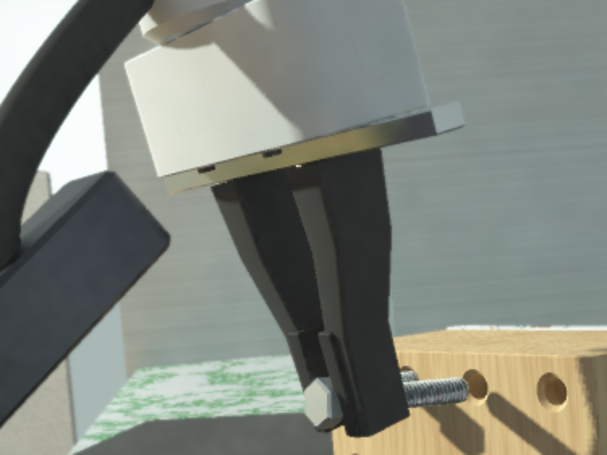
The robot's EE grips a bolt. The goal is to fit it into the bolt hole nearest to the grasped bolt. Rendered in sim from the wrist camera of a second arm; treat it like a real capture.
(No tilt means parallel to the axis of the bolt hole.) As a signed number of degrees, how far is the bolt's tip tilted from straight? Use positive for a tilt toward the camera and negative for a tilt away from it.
+2°
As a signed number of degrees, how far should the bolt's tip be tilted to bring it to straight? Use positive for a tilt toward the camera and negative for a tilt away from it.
-2°
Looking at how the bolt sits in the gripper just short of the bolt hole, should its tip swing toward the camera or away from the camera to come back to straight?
Its tip should swing 2° away from the camera.
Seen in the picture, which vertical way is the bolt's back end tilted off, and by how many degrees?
Up, 5°
